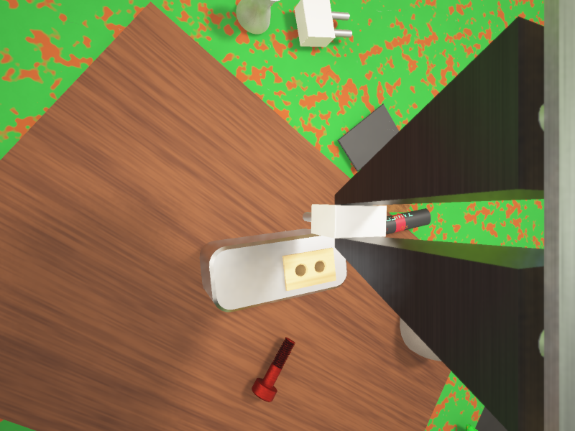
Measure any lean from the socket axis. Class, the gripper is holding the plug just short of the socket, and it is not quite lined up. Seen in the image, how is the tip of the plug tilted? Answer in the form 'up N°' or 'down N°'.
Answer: up 3°
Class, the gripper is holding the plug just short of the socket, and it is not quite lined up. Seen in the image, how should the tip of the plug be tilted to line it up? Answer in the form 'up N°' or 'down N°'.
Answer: down 3°
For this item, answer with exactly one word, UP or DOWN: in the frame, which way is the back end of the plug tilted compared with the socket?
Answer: DOWN
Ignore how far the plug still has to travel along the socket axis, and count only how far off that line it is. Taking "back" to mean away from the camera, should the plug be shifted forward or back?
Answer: back
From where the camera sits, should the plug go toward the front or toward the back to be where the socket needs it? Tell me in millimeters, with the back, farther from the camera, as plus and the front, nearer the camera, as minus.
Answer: +9.0 mm
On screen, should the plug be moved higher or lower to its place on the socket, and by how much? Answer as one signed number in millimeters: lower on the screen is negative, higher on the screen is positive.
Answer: -28.0 mm
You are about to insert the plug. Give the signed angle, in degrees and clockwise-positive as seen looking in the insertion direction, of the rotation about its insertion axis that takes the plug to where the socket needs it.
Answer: -6°
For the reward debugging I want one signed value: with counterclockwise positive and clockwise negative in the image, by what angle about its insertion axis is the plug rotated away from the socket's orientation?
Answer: -6°
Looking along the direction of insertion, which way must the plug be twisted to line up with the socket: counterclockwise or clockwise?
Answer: counterclockwise
